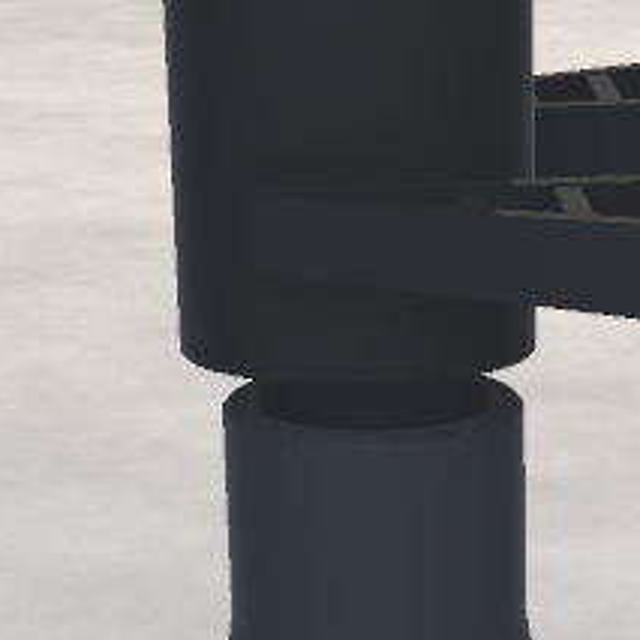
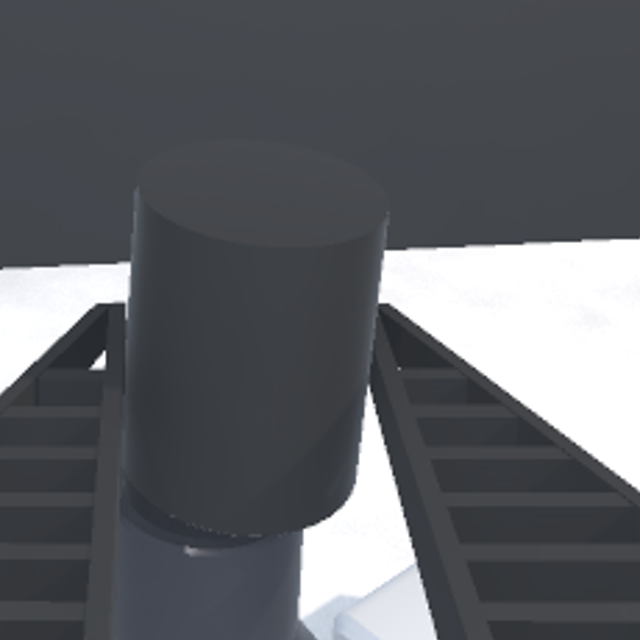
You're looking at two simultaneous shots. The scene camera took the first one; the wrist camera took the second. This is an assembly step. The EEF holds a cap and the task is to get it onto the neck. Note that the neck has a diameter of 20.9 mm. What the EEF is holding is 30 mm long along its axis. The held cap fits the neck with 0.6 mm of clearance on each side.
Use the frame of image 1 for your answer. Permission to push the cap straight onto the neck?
No. Swing the cap's rear end 3° closer to the camera, pivoting on its bottom. Move the cap 0.9 mm right and 3.3 mm closer to the camera. Then push it straight on.
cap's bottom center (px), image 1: (360, 350)
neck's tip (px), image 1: (374, 398)
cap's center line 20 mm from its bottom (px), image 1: (351, 61)
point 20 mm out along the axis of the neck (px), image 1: (366, 110)
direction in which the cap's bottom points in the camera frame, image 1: [-0.02, 0.95, 0.31]
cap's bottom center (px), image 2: (236, 456)
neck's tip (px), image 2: (204, 482)
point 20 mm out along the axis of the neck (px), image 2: (209, 310)
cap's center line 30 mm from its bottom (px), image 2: (261, 192)
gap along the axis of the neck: 2.6 mm
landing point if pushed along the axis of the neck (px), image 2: (236, 477)
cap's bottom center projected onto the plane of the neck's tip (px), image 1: (361, 386)
